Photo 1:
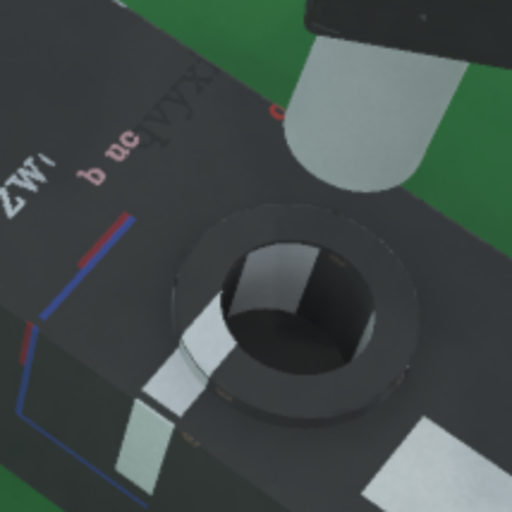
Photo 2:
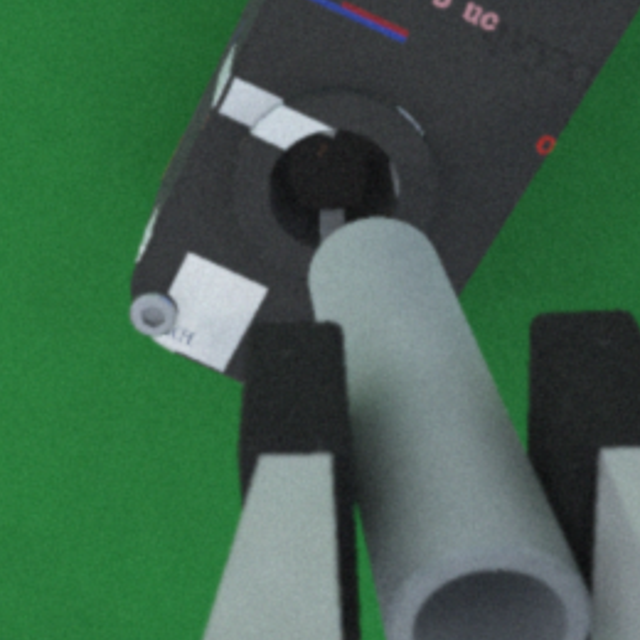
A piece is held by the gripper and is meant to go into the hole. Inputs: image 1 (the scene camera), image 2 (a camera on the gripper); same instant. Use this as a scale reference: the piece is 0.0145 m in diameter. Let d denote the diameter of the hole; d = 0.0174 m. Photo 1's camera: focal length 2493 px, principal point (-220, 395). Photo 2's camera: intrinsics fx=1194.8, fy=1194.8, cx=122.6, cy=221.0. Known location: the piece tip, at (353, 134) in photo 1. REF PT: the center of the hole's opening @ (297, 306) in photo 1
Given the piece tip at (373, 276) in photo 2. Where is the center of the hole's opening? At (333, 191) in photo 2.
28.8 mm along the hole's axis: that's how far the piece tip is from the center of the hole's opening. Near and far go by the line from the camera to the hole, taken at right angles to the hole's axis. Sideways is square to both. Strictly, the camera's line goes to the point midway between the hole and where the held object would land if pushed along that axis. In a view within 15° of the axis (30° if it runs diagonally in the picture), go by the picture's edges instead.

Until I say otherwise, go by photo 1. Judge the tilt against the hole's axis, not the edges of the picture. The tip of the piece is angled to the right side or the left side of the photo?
It is angled to the left side.
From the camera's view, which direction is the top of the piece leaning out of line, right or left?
Right
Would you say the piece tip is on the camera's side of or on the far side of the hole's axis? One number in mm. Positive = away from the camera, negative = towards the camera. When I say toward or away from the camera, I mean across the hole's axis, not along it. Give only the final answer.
3.6
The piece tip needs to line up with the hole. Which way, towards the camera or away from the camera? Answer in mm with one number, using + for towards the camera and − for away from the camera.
3.6
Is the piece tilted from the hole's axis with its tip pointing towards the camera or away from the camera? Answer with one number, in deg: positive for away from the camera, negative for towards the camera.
-6
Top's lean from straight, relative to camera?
6° away from the camera.
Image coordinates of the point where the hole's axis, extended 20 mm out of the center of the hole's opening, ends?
(334, 211)
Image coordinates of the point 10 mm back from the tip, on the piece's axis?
(381, 72)
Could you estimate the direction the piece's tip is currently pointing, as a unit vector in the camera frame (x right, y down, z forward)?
[-0.09, 0.53, 0.84]
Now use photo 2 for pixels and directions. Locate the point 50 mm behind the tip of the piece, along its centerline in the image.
(476, 588)
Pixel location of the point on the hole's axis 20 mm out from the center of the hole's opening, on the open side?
(337, 249)
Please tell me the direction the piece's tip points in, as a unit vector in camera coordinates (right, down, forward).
[0.04, -0.42, 0.91]
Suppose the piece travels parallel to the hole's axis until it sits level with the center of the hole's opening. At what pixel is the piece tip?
(361, 188)
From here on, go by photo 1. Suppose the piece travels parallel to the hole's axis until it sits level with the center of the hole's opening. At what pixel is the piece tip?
(299, 278)
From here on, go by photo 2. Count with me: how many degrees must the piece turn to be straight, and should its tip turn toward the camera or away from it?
4 degrees, away from the camera.
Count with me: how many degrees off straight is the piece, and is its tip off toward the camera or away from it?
4 degrees, toward the camera.
